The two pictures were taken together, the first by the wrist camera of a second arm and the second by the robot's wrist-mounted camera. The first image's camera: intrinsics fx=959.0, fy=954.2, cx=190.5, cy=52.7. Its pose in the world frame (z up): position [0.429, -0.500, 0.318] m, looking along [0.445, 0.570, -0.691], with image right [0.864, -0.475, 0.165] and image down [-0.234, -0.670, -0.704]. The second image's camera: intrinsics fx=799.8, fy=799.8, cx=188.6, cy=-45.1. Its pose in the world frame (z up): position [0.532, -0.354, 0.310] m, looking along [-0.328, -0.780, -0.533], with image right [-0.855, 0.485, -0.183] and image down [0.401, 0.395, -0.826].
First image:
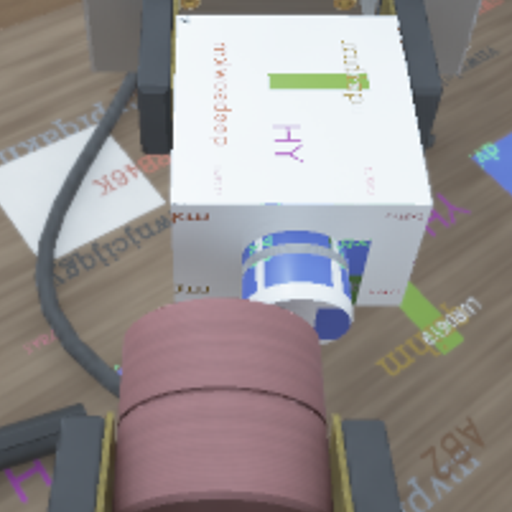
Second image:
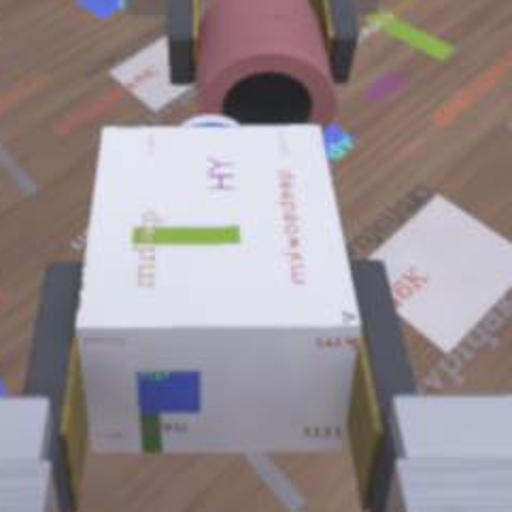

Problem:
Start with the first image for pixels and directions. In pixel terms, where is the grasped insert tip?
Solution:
(298, 324)

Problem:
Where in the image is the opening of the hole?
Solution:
(221, 344)

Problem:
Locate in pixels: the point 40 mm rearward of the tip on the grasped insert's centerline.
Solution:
(283, 107)

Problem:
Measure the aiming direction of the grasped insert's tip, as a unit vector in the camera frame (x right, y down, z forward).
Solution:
[-0.01, 0.73, -0.68]

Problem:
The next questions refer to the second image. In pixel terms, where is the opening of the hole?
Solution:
(267, 107)

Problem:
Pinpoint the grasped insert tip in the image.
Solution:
(210, 145)

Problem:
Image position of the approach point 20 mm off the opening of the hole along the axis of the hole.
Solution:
(277, 186)

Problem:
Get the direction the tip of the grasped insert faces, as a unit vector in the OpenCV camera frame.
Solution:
[0.00, -0.50, 0.87]

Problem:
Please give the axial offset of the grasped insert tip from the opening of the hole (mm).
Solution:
5.3 mm

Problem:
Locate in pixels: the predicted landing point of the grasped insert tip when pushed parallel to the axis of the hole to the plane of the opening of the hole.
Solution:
(209, 126)

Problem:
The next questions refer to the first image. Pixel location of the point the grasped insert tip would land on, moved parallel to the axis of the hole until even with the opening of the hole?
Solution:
(300, 359)

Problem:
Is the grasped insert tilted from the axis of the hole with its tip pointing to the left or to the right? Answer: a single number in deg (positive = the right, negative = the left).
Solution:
0

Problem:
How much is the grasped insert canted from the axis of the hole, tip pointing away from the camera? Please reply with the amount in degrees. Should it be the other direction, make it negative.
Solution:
0

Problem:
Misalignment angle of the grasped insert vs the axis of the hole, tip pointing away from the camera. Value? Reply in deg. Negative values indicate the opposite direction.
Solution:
0

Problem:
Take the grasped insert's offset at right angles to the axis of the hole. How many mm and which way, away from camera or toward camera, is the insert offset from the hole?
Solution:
5.3 mm away from the camera.

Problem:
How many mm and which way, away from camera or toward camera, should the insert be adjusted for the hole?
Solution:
5.3 mm toward the camera.
